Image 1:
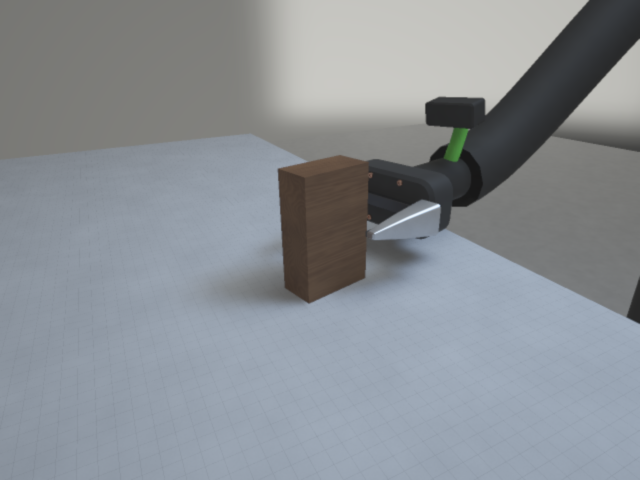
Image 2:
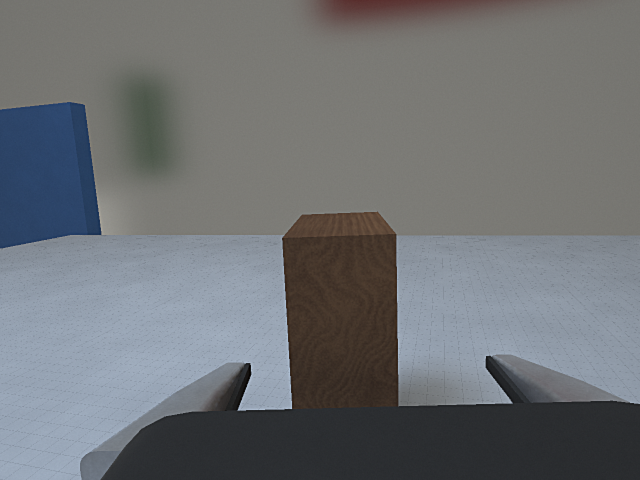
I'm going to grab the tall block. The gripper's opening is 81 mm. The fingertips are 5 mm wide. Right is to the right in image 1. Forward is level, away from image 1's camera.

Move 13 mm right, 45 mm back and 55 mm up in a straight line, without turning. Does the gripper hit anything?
Yes.
